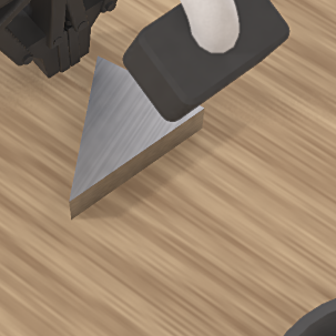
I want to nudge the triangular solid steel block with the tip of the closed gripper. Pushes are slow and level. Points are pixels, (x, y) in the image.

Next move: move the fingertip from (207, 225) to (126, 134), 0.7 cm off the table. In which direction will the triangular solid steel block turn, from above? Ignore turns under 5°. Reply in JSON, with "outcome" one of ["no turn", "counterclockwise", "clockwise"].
{"outcome": "no turn"}
